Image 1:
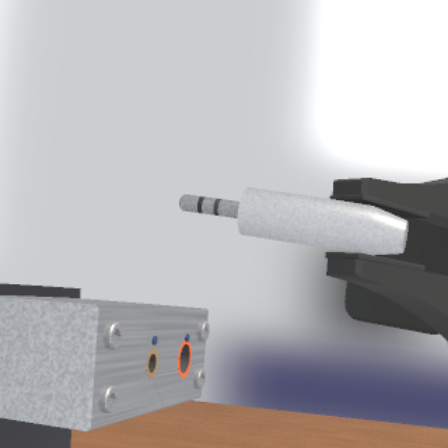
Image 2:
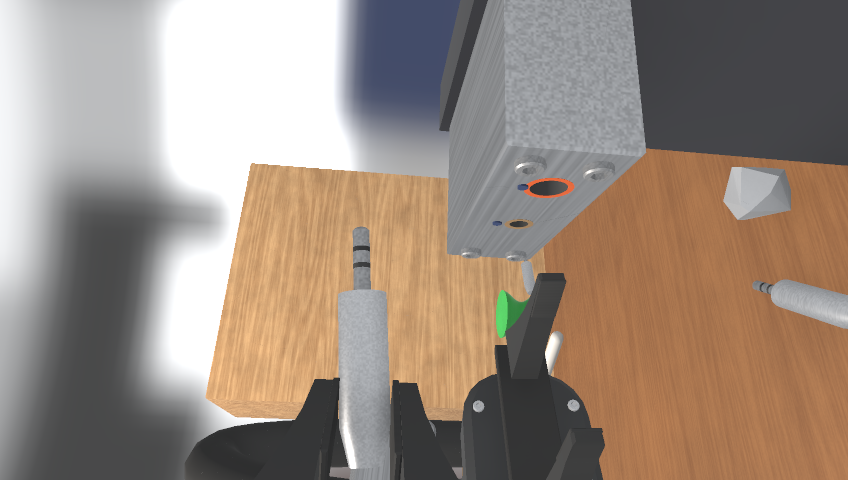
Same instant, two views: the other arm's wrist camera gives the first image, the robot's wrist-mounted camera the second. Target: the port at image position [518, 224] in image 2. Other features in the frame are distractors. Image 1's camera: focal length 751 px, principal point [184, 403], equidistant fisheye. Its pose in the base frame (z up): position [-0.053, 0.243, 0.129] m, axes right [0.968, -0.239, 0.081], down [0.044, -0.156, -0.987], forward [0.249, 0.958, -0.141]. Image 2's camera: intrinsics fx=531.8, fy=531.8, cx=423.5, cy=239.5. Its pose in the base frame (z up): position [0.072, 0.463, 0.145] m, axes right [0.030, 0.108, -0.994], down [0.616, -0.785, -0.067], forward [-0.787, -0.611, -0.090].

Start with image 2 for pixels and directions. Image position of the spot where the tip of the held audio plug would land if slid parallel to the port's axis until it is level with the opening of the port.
[362, 212]
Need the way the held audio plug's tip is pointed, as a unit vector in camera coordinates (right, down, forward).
[-0.05, -0.96, 0.28]
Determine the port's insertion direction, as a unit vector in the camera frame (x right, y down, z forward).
[0.04, -0.95, 0.31]
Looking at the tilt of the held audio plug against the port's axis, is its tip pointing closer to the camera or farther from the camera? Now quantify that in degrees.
2 degrees closer
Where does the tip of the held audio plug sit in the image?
[360, 228]
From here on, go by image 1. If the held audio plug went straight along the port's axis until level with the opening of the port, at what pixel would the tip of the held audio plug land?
[165, 201]
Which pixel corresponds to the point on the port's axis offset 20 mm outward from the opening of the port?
[243, 374]
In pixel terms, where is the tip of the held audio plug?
[181, 202]
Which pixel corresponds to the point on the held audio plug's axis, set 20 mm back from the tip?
[274, 215]
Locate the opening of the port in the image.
[152, 363]
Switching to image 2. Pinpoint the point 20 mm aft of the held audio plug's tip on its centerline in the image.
[363, 323]
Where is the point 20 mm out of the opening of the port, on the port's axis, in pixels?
[520, 315]
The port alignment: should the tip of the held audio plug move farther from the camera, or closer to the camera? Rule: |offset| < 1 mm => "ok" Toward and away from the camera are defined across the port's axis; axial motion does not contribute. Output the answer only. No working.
Farther
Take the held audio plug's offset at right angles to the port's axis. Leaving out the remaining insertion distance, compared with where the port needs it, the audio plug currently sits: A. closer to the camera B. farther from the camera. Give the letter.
A
